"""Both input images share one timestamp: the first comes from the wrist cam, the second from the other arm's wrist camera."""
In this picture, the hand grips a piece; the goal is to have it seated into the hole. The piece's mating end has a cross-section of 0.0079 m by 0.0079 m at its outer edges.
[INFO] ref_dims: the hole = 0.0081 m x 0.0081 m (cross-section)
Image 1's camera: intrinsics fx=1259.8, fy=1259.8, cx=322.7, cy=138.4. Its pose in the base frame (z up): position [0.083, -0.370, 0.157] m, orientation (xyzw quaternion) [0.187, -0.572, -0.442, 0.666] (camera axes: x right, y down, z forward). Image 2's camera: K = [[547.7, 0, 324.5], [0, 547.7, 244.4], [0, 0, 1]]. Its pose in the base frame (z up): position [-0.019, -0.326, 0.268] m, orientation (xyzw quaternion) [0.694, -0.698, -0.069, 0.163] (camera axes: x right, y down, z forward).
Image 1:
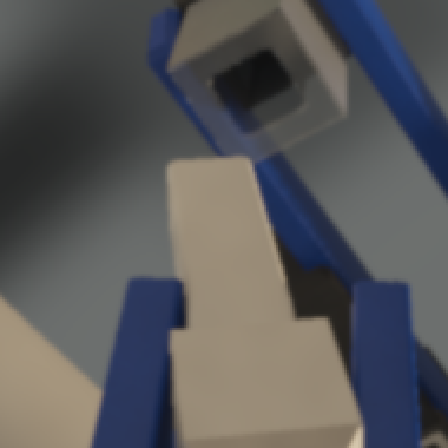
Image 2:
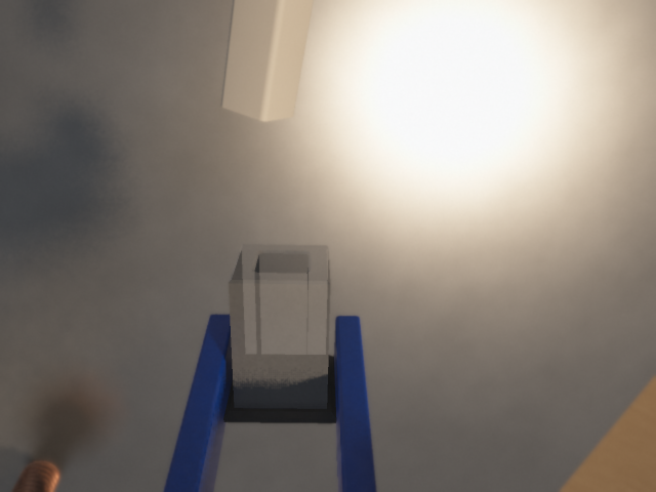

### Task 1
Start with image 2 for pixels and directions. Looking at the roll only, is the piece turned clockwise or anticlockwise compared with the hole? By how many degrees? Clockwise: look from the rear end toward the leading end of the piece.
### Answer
30 degrees clockwise
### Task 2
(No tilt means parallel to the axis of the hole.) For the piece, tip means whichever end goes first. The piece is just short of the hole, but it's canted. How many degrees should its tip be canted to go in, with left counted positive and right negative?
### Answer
-10°
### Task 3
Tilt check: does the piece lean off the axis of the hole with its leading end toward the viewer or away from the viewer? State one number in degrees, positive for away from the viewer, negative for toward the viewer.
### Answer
+5
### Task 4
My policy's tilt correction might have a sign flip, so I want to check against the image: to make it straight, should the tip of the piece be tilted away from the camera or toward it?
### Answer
The tip should be tilted toward the camera.
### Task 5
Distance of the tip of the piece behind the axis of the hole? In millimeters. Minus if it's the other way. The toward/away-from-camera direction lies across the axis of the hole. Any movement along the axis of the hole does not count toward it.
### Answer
+0.7
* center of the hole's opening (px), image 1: [257, 93]
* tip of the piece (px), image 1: [210, 196]
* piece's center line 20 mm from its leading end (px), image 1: [231, 300]
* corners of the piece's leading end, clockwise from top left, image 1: [167, 161], [250, 156], [251, 230], [170, 236]
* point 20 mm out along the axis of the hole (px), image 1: [244, 171]
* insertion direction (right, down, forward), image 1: [0.01, -0.41, 0.91]
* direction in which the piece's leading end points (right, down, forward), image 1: [-0.17, -0.38, 0.91]
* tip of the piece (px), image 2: [257, 111]
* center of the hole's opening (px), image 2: [282, 261]
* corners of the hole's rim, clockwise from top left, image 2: [259, 250], [308, 251], [308, 272], [253, 271]
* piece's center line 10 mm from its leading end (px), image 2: [268, 37]
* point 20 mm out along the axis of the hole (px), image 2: [281, 132]
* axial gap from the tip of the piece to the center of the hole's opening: 22.9 mm
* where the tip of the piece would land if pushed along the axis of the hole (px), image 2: [261, 259]
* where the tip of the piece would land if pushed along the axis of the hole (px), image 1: [229, 104]
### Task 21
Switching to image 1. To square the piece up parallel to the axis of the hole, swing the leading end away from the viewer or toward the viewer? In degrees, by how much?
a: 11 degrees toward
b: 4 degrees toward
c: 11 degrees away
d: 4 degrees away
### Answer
b
